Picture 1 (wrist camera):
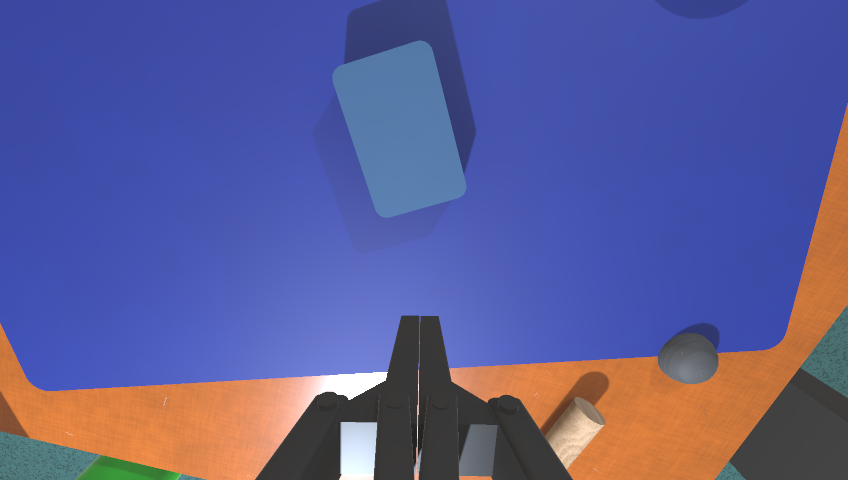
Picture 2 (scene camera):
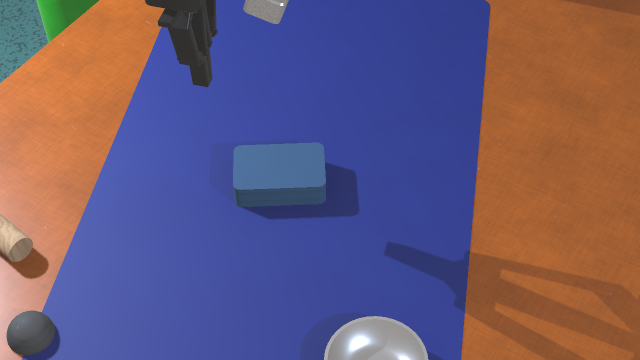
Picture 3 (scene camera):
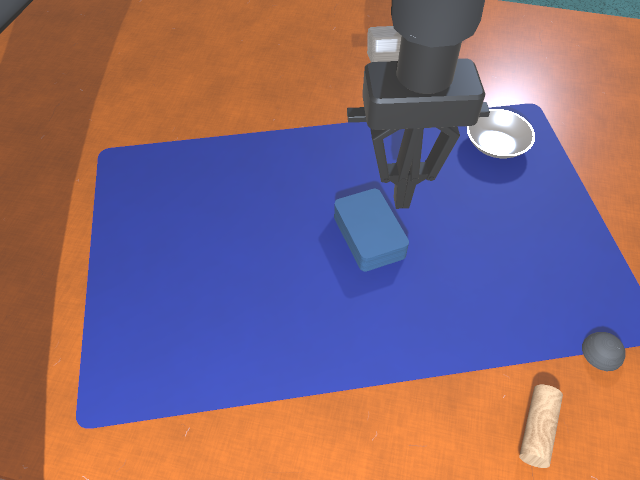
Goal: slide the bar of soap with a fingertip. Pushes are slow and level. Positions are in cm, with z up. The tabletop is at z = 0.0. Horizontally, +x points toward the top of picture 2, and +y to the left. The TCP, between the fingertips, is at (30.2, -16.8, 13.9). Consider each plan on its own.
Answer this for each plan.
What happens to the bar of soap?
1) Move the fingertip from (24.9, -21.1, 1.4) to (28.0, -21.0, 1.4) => It slides, and turns clockwise by about 15° (seen from above).
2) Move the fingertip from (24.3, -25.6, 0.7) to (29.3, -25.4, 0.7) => It slides, and turns counterclockwise by about 25° (seen from above).
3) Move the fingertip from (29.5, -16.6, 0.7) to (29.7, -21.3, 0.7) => It slides along with almost no turn.
